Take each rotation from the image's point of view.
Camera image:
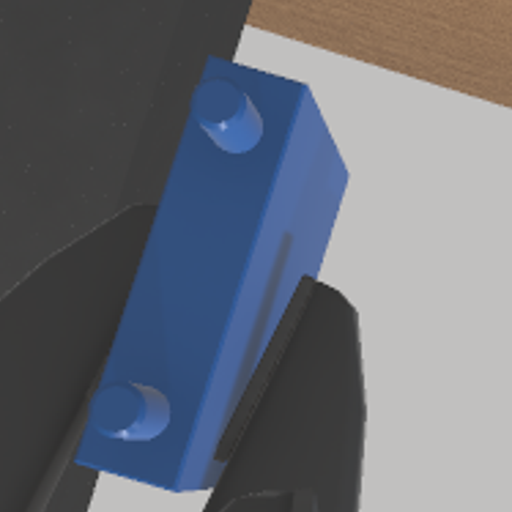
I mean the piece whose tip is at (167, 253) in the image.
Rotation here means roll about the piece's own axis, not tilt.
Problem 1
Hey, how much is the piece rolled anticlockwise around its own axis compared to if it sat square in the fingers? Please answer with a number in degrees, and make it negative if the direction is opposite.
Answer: 9

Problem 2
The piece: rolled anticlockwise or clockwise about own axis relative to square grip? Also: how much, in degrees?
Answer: anticlockwise, 9 degrees
